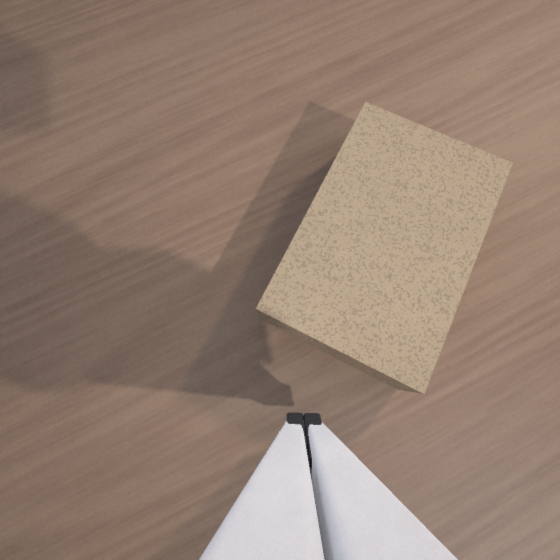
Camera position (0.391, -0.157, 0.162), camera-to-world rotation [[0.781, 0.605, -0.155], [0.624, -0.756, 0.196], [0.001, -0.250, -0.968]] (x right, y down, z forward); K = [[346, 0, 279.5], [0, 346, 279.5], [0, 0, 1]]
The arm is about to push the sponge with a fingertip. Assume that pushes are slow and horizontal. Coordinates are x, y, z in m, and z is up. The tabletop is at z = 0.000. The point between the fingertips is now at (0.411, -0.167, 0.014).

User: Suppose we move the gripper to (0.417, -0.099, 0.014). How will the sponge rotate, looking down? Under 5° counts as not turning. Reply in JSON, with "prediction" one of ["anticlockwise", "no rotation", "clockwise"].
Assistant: {"prediction": "anticlockwise"}

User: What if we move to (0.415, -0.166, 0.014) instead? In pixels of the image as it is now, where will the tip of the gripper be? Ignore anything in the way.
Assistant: (312, 426)

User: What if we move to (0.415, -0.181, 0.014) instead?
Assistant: (291, 458)

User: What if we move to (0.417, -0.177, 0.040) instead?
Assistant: (305, 472)
